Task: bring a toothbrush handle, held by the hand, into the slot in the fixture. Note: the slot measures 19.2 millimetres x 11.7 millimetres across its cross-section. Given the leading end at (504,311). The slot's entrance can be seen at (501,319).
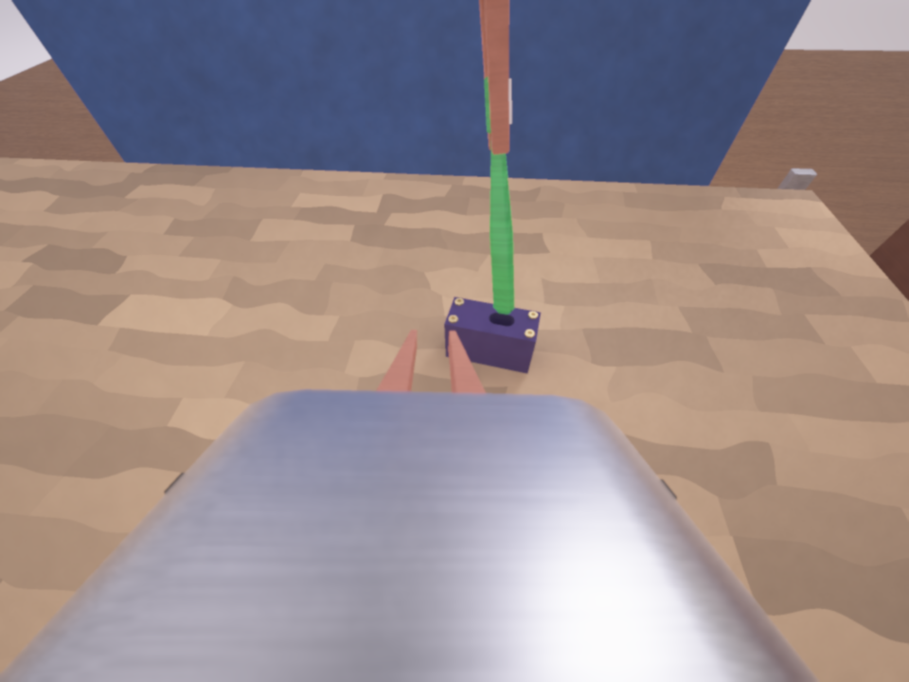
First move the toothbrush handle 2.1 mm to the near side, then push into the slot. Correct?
No. That move goes the wrong way. Swing the toothbrush handle's rear end 8.8° right and 18.2° to the near side, pivoting on its leading end. Roll it 11.8° counterclockwise, as seen from its rear end. Move the toothbrush handle 2.1 mm to the far side. Then push it straight in.
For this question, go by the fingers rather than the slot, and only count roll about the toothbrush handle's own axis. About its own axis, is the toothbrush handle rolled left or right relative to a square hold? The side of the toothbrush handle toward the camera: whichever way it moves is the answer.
left
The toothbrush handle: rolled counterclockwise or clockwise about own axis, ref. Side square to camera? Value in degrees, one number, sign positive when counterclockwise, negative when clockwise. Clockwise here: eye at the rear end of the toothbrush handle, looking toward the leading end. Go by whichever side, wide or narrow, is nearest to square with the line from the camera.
-22.4
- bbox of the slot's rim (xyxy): [488, 312, 514, 326]
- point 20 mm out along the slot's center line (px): (504,300)
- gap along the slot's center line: 10.5 mm
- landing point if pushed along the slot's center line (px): (502,321)
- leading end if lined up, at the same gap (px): (503,309)
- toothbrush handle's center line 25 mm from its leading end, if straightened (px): (507,286)
